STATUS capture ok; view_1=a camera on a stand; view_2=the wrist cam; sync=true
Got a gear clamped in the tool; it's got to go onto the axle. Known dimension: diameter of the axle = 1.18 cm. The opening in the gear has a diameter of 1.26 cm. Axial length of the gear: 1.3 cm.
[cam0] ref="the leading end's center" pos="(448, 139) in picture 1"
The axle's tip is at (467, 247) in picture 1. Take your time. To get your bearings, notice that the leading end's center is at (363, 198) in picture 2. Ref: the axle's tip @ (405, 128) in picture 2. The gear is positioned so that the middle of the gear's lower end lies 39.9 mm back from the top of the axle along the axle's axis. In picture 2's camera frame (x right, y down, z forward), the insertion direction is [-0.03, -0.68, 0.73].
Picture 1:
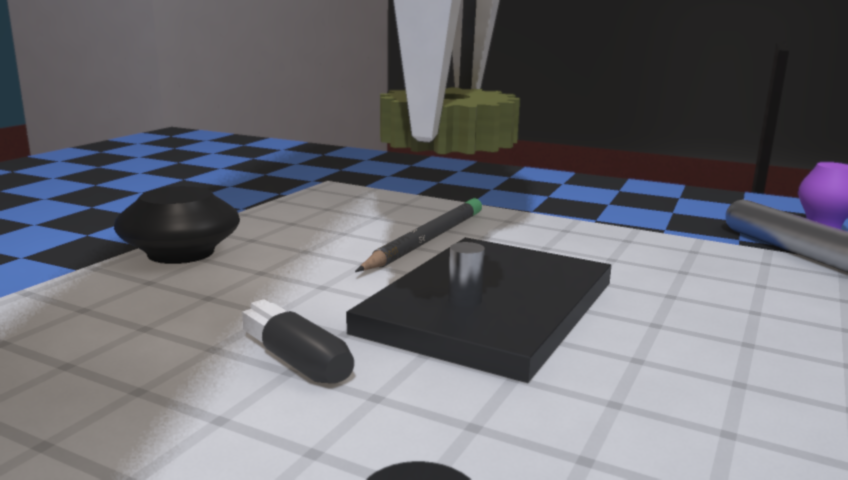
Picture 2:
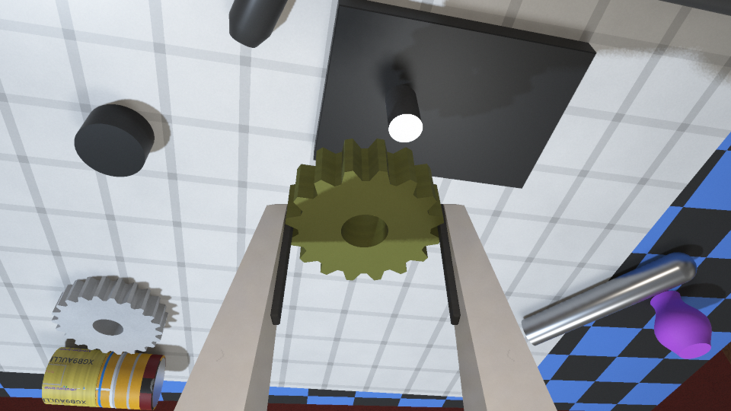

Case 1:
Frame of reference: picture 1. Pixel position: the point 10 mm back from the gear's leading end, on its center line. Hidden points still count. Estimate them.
(449, 106)
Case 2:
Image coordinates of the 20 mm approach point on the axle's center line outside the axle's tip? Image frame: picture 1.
(469, 191)
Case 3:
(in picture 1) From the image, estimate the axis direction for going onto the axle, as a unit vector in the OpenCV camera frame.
[-0.02, 0.95, 0.32]
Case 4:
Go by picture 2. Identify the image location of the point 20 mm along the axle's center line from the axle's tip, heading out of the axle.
(411, 164)
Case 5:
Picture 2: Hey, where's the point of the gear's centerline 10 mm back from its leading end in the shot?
(364, 223)
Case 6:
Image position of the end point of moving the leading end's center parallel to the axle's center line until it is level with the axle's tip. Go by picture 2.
(359, 120)
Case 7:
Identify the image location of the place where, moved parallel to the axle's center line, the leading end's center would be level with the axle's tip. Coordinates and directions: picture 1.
(444, 261)
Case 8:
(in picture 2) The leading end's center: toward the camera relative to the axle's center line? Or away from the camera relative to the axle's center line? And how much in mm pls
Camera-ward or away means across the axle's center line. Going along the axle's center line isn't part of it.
5.6 mm toward
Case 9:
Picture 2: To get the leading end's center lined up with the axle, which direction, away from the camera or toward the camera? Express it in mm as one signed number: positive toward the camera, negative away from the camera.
-5.6
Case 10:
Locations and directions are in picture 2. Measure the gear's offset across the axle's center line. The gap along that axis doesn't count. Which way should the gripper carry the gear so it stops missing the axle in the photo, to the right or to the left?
It should carry it to the right.
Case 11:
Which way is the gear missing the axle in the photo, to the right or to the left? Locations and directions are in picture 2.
It's missing it to the left.
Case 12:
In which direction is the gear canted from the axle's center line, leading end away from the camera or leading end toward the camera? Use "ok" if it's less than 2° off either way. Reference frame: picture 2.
ok
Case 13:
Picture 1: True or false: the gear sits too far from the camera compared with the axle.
False
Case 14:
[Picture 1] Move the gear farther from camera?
Yes
